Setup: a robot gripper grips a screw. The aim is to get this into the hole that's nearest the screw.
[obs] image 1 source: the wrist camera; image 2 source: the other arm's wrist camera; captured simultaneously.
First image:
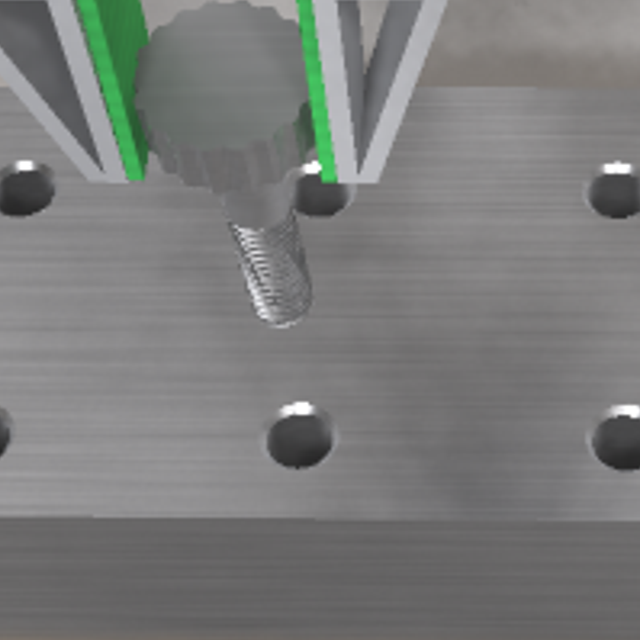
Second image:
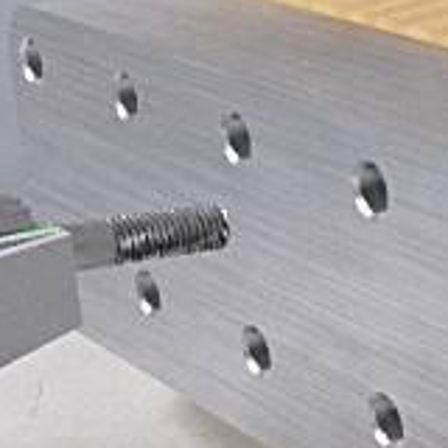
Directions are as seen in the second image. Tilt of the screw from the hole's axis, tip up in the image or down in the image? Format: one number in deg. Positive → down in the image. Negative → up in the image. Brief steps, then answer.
Tip at [219, 226]
10 mm back along its center line: [147, 236]
If it were straight, that would be at [147, 245]
The difference has a component of 8.0 px up in the image
At about 8.19 px/mm, that's 8.0 / 8.19 = 1.0 mm
Its back end leans asin(1.0 / 10) = 6° that way, so its tip points down in the image
=> 6
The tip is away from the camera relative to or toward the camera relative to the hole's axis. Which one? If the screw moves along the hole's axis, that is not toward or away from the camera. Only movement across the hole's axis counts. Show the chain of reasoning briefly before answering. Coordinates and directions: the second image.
The second image: tip at [219, 226], hole at [369, 190]
The first image: tip at [282, 302], hole at [299, 436]
Let g be the gap along the axis, d the offset away from the second image's camera, and s the offset downward in the second image
s ≈ -0.3 mm
In the second image it looks 19.3 mm out along the axis: 0.85 g + 0.53 d = 19.3
In the first image it looks 0.9 mm across the axis (right is positive): 0.99 d - 0.14 s = 0.9
Solving: g = 22.2 mm, d = 0.9 mm
=> Away
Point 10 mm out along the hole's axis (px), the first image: [288, 380]
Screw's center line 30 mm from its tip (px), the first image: [227, 87]
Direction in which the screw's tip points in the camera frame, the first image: [0.03, 0.37, 0.93]
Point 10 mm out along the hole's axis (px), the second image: [306, 206]
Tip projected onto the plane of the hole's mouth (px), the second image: [365, 188]
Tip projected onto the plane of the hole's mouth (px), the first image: [307, 436]
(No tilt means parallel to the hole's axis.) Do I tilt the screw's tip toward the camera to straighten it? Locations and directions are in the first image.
Yes.
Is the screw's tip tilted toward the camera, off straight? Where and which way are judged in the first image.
No.
